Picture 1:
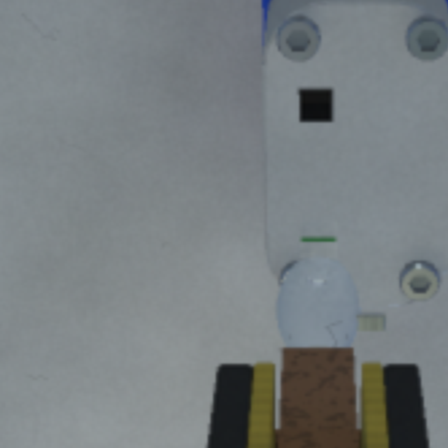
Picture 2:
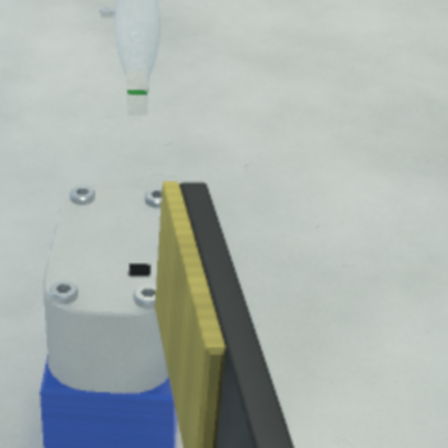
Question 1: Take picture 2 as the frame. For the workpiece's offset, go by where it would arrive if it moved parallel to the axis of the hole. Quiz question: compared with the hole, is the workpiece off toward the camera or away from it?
Away from it
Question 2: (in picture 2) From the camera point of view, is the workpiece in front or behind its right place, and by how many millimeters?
Behind, 3 mm
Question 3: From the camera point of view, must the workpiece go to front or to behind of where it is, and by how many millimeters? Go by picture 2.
To front, 3 mm
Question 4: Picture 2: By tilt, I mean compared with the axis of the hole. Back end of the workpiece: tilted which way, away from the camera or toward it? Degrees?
Toward the camera, 2°
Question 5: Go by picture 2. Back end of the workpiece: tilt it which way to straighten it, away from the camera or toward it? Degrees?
Away from the camera, 2°
